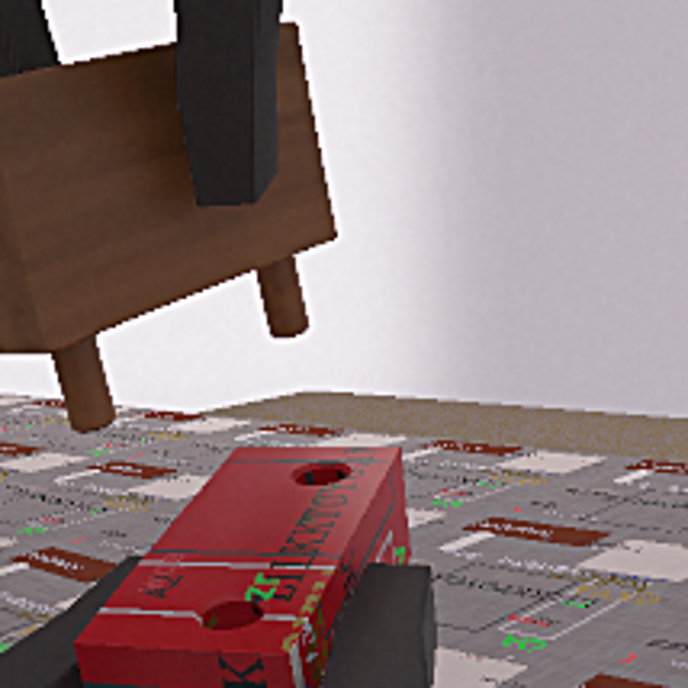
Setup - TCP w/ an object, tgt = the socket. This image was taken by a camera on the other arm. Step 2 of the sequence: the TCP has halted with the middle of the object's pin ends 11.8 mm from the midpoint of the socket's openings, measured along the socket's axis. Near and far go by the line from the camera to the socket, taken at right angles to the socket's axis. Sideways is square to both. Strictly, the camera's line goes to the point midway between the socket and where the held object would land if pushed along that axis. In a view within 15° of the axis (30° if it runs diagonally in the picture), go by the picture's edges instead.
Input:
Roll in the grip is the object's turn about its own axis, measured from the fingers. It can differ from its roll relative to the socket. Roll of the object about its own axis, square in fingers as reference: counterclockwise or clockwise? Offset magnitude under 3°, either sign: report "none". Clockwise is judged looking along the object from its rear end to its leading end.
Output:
Clockwise
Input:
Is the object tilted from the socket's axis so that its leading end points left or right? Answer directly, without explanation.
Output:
Right
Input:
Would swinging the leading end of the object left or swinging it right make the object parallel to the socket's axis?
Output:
Left
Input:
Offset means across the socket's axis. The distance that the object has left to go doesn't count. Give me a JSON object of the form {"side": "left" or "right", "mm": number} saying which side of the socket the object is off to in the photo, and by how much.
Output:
{"side": "left", "mm": 7.5}
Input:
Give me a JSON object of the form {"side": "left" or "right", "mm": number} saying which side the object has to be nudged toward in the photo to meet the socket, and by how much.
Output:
{"side": "right", "mm": 7.5}
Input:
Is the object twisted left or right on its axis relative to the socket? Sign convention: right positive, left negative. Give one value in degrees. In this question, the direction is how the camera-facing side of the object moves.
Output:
-27
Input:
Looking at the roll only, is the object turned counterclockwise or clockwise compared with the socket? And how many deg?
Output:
Clockwise, 27°
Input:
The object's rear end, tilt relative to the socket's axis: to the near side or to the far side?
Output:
Far side
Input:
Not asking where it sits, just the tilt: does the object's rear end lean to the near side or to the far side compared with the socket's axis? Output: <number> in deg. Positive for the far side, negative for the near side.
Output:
4
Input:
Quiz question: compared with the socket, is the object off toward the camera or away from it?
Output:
Away from it
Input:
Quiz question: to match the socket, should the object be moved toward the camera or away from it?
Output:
Toward it
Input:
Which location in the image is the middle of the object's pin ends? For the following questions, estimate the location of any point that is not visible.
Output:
(199, 376)
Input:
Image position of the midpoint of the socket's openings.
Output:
(280, 534)
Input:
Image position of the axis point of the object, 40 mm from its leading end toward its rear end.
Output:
(133, 83)
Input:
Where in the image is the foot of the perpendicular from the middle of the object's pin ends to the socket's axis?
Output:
(267, 440)
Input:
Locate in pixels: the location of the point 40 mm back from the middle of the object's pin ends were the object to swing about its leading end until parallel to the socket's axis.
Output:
(170, 78)
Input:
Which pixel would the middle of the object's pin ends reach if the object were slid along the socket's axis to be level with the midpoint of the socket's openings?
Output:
(210, 458)
